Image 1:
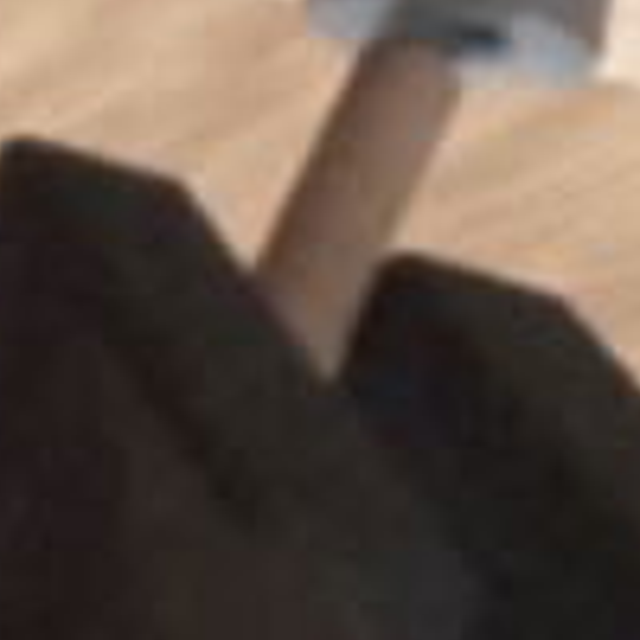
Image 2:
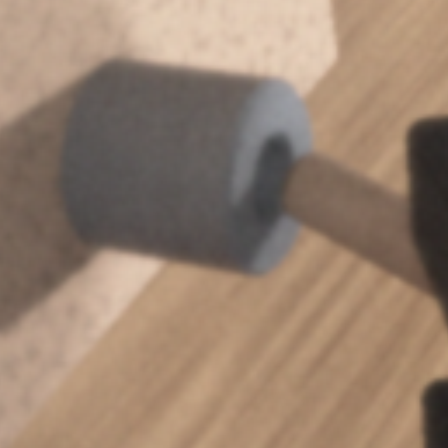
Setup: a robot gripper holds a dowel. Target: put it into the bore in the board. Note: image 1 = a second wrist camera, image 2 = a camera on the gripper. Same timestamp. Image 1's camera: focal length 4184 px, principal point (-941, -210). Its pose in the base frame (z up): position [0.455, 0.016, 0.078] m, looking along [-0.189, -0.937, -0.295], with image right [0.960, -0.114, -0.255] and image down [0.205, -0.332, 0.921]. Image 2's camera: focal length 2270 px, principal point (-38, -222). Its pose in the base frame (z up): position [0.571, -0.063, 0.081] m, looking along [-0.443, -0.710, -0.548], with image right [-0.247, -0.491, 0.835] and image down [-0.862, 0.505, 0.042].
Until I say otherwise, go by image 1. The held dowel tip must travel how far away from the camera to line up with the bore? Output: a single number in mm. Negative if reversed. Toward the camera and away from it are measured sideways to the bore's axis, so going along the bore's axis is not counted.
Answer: -1.1

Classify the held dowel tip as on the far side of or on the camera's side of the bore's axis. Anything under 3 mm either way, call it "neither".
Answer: neither

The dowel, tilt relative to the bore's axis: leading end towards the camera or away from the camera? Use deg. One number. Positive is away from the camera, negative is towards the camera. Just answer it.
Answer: +14

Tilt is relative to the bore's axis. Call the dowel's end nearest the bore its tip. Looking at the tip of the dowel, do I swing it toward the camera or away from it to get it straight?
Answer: Toward

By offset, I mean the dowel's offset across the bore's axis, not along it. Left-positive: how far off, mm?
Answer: 1.1 mm

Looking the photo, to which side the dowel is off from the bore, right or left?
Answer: Left

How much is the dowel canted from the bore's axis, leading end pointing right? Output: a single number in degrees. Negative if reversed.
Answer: +14

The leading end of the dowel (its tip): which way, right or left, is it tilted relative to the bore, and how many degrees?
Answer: Right, 14°
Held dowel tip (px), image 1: (417, 58)
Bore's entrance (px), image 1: (448, 40)
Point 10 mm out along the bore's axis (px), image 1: (411, 262)
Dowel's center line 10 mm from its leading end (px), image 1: (326, 242)
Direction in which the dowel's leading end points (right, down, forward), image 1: [0.52, -0.75, 0.41]
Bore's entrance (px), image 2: (273, 177)
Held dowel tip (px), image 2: (294, 178)
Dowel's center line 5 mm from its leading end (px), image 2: (361, 214)
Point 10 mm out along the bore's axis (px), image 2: (423, 200)
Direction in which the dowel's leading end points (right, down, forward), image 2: [-0.76, -0.37, 0.54]
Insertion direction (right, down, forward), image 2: [-0.84, -0.04, 0.55]
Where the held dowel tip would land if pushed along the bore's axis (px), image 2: (284, 176)
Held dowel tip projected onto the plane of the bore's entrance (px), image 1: (420, 44)
